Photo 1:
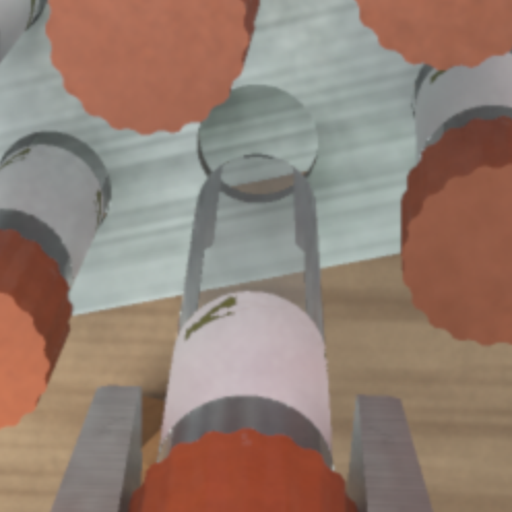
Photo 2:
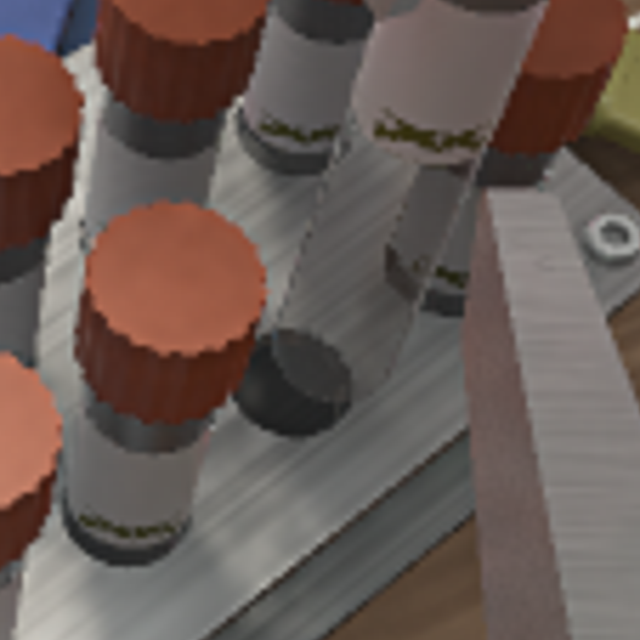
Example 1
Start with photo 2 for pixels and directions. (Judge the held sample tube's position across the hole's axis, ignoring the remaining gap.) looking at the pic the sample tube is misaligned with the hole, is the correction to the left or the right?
to the left

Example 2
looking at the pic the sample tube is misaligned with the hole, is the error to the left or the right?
to the right

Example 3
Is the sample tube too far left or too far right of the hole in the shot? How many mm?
Right, 3 mm

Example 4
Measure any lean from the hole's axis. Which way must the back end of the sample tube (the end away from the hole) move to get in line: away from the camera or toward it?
Toward it

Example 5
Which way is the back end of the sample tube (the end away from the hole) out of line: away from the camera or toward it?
Away from the camera

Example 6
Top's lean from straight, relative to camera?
4.0° away from the camera.

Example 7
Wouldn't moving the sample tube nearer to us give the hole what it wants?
No

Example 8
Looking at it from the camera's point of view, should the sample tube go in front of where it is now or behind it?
behind
